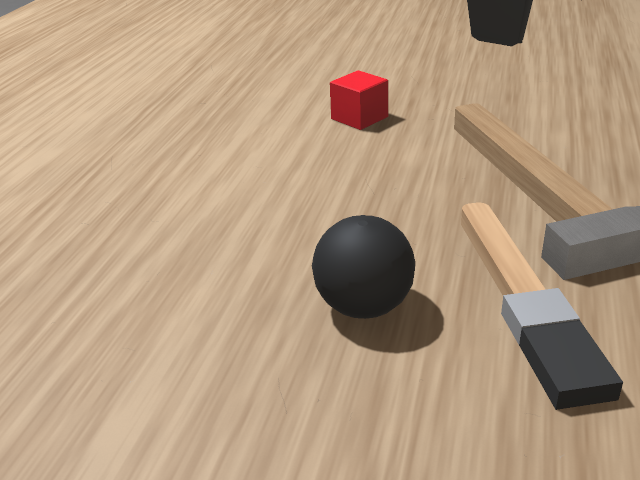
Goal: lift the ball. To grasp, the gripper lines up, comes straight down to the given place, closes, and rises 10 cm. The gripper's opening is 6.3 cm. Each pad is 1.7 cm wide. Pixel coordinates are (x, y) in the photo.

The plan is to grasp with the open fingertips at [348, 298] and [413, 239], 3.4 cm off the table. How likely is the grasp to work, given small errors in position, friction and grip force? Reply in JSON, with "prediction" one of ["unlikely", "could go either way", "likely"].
{"prediction": "likely"}
